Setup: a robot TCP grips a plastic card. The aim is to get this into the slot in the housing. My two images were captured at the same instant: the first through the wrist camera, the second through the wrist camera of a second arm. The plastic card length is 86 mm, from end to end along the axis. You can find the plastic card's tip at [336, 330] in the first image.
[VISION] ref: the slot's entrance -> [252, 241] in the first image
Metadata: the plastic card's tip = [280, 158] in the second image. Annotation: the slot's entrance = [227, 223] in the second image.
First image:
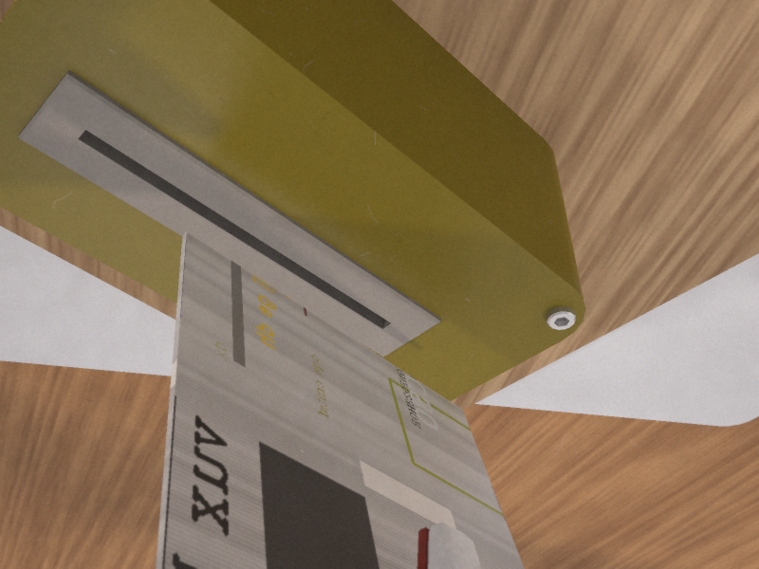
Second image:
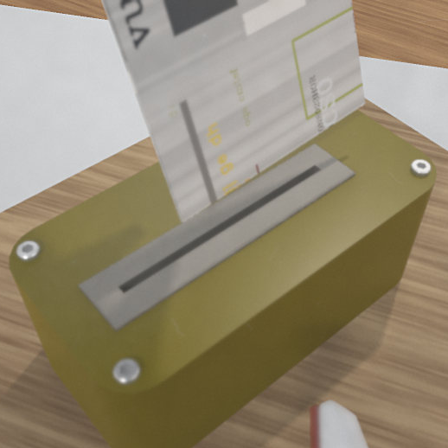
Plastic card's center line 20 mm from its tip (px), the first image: [355, 419]
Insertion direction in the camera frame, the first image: [0.02, -0.74, 0.68]
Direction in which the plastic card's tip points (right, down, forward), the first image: [-0.17, -0.52, 0.84]
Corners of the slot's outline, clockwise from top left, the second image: [119, 286], [313, 165], [320, 170], [125, 292]
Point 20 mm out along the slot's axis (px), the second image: [228, 154]
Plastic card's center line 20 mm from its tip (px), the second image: [260, 73]
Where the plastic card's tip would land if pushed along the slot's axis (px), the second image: [277, 186]
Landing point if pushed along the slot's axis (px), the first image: [339, 288]
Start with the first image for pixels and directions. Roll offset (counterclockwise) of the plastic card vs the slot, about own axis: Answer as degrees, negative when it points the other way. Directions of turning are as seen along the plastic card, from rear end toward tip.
0
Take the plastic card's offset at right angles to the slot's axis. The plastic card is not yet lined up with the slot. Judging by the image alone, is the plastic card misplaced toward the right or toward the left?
Toward the right
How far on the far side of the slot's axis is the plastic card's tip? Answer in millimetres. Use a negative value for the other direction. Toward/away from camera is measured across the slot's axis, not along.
7.9
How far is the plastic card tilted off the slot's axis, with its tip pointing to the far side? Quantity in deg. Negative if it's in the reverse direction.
17
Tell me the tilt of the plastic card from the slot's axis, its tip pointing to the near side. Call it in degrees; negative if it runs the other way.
-17
